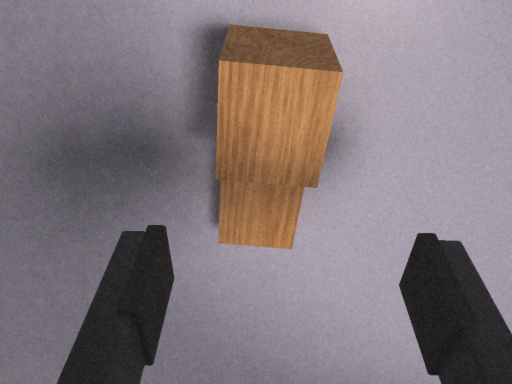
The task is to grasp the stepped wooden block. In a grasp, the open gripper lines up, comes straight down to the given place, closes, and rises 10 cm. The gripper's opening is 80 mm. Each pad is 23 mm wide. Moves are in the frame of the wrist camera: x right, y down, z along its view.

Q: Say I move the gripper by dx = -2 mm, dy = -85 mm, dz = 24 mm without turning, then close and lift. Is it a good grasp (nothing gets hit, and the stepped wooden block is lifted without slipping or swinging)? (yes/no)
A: yes

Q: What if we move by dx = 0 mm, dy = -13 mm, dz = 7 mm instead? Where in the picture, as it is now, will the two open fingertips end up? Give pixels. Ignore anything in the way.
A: (174, 213) and (399, 220)

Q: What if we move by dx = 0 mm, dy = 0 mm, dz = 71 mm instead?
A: (200, 231) and (354, 236)

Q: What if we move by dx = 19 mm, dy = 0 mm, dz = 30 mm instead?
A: (230, 241) and (423, 247)

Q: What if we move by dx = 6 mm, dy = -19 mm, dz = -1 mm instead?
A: (189, 196) and (426, 203)
